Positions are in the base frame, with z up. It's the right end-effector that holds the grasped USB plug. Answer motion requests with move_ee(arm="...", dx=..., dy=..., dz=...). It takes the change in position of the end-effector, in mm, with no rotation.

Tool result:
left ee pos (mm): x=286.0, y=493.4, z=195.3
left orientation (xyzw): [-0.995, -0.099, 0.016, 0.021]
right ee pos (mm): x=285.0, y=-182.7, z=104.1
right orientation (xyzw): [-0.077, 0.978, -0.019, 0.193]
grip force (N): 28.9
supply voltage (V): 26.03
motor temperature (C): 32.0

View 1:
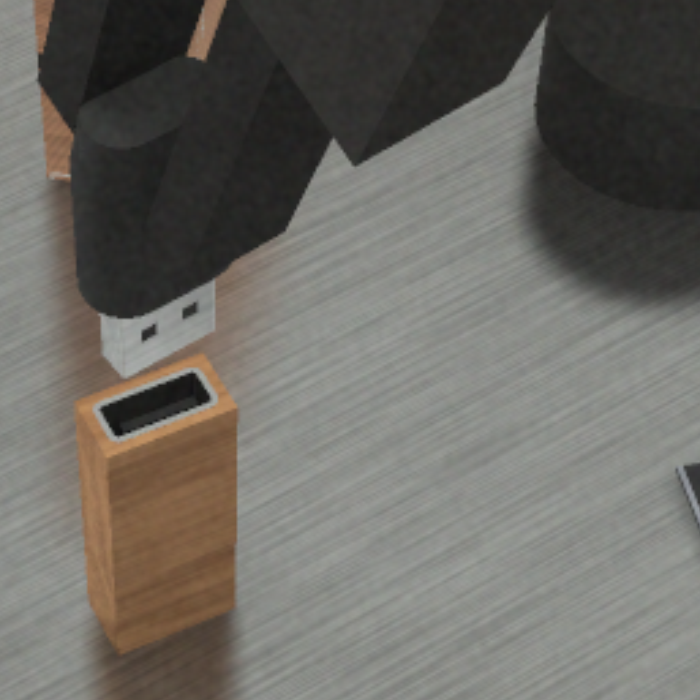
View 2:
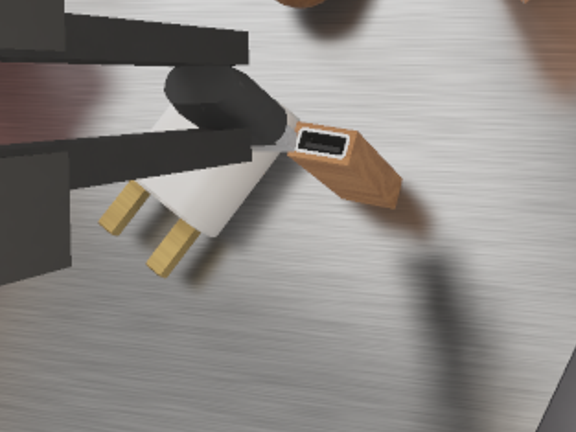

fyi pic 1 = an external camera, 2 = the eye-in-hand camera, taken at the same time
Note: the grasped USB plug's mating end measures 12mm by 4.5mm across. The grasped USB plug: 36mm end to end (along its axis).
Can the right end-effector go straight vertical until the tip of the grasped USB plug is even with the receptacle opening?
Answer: move_ee(arm="right", dx=0.0, dy=0.0, dz=-20.5)
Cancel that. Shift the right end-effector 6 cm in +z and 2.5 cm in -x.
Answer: move_ee(arm="right", dx=-25.0, dy=0.0, dz=60.0)
